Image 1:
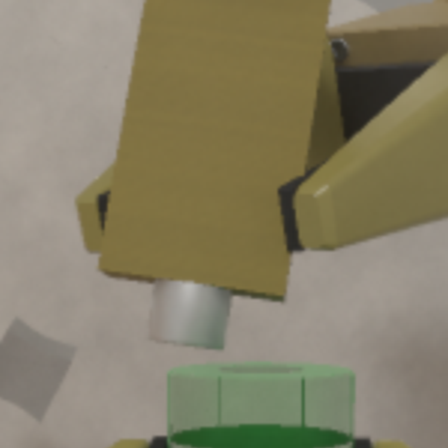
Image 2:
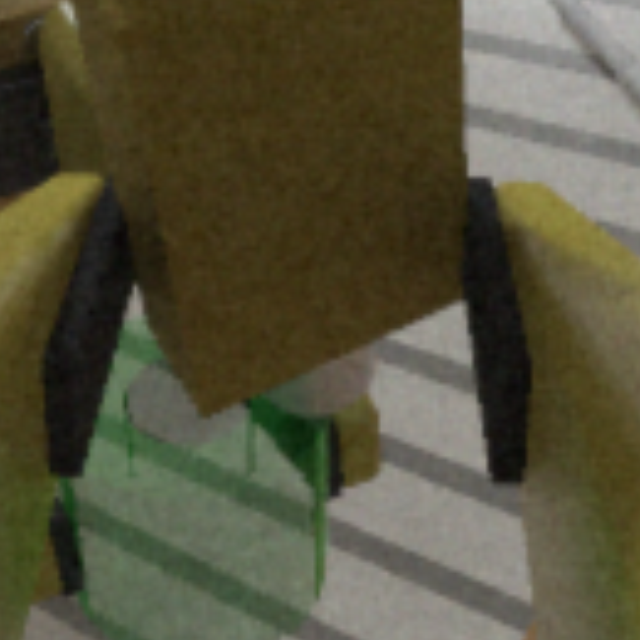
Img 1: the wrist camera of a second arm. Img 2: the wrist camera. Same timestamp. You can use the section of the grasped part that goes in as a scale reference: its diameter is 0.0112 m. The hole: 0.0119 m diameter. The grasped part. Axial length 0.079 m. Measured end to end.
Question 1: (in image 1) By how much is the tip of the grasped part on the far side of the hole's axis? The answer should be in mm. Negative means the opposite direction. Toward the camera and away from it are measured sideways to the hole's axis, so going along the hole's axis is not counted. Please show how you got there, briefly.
Image 1: tip at [184, 344], hole at [261, 369]
Image 2: tip at [315, 368], hole at [188, 399]
Let g be the gap along the axis, d the offset away from image 1's camera, and s the offset to the right in image 1
s ≈ -10.6 mm
In image 1 it looks 3.4 mm out along the axis: 1.0 g + 0.09 d = 3.4
In image 2 it looks 2.0 mm out along the axis: 0.71 g - 0.64 d - 0.29 s = 2.0
Solving: g = 3.0 mm, d = 5.0 mm
Answer: 5.0
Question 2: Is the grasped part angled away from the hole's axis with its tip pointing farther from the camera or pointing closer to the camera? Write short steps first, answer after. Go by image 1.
If it were straight, the grasped part would be seen about 86° from end-on
It's seen about 92° from end-on
Its tail end leans 92 - 86 = 6° farther from the camera, so its tip points closer to the camera
Answer: Closer
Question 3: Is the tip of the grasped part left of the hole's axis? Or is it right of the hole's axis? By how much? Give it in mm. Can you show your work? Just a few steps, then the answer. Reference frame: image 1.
Tip at [184, 344], hole at [261, 369]
Gap along the axis ≈ 3.0 mm
Pushed straight in, it lands at [184, 366]
Its miss has a component of 76.3 px left
Scale that way ≈ 7.23 px/mm
Offset = 76.3 / 7.23 = 10.6 mm
Answer: 10.6 mm left
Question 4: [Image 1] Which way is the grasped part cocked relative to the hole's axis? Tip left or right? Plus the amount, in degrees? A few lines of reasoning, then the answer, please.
Tip at [184, 344]
30 mm back along its center line: [217, 137]
If it were straight, that would be at [185, 131]
The difference has a component of 32.1 px right
At about 7.11 px/mm, that's 32.1 / 7.11 = 4.5 mm
Its tail end leans asin(4.5 / 30) = 9° that way, so its tip points left
Answer: 9° left
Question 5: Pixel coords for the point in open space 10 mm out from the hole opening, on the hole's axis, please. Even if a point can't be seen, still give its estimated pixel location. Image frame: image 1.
[261, 296]
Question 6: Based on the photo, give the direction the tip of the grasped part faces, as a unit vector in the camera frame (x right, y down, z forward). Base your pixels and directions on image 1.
[-0.15, 0.99, 0.05]
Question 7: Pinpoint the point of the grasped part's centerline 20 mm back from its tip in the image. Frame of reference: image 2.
[296, 224]
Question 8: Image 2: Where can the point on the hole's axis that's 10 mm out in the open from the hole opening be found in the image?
[183, 318]
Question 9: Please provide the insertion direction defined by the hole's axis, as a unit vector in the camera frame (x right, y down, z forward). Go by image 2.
[0.00, 0.76, 0.65]
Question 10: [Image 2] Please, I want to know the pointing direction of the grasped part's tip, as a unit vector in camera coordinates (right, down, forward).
[0.08, 0.64, 0.76]
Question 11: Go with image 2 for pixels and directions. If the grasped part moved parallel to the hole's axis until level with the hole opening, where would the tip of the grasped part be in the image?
[315, 392]
